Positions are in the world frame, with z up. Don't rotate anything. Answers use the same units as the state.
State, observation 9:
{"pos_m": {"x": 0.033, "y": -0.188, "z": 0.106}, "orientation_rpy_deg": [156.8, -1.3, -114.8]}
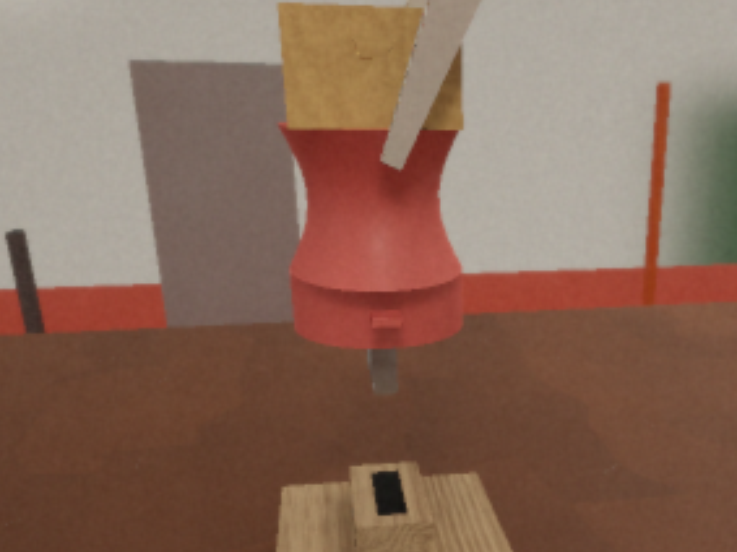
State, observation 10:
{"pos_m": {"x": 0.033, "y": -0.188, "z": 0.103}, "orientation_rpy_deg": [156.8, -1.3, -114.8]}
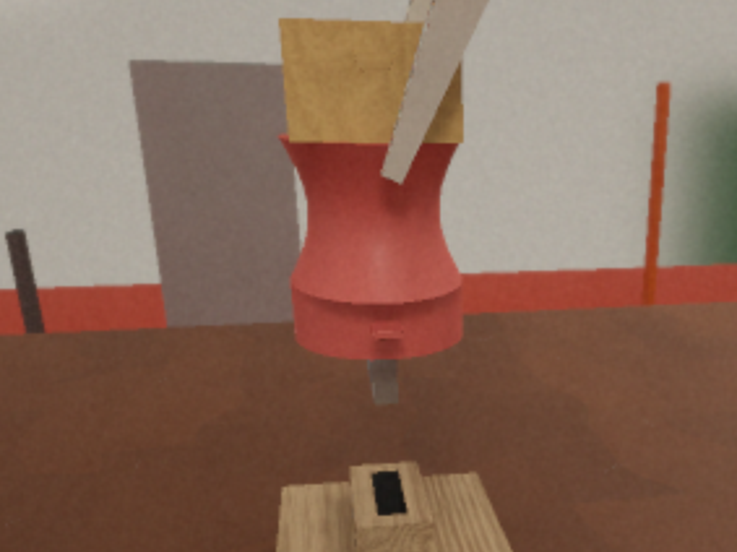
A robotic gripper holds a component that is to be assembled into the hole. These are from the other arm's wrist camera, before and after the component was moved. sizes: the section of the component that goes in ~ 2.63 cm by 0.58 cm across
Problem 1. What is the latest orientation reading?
[156.8, -1.3, -114.8]

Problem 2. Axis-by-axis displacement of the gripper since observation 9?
{"x": 0.000, "y": 0.000, "z": -0.003}

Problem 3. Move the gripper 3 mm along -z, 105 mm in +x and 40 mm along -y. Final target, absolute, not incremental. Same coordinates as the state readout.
{"x": 0.138, "y": -0.228, "z": 0.100}
